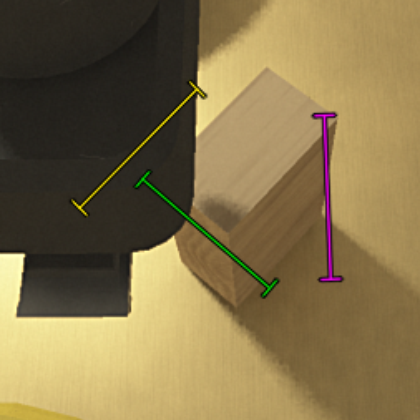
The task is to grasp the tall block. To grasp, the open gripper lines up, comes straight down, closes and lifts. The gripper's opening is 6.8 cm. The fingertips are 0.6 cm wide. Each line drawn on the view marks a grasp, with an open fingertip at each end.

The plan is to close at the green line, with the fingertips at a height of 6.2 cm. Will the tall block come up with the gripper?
Yes.
